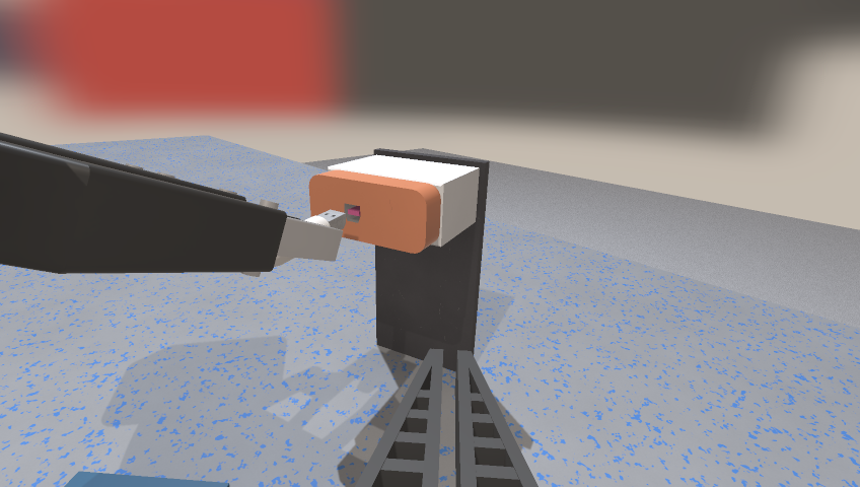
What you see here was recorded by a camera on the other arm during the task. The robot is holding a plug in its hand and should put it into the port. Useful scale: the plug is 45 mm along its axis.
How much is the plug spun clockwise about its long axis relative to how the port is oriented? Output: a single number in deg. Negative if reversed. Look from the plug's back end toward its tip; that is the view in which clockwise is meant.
3
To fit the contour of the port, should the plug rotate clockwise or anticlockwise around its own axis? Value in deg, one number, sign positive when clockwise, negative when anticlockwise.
-3
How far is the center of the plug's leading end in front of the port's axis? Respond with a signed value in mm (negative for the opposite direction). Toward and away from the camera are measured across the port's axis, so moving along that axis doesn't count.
0
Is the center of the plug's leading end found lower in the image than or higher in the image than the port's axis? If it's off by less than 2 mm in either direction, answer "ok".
ok
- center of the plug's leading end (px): [338, 219]
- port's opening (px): [352, 213]
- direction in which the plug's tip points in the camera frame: [0.43, -0.35, 0.84]
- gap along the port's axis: 10 mm
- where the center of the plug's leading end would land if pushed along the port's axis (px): [352, 213]
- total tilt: 3 degrees
